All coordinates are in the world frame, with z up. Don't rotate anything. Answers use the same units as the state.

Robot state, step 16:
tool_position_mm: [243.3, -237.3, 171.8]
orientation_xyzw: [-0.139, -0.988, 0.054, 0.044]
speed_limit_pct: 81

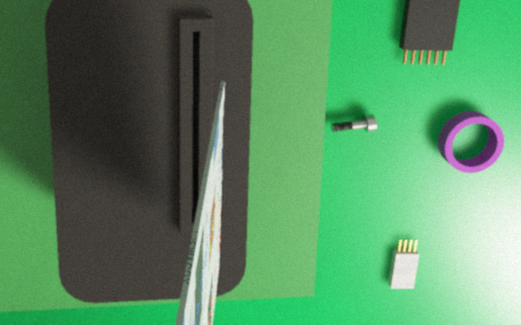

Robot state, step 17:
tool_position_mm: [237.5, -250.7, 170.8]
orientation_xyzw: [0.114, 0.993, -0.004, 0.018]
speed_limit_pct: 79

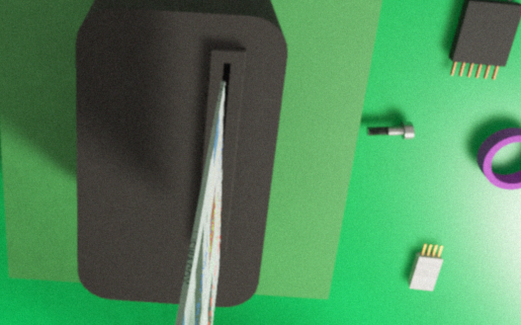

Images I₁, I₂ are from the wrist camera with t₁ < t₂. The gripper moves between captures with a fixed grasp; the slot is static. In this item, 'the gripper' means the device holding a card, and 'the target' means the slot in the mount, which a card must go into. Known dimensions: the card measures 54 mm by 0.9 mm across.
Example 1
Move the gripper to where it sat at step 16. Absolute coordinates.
[243.3, -237.3, 171.8]
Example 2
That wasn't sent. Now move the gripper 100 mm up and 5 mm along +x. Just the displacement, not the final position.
[5.0, 0.0, 100.0]
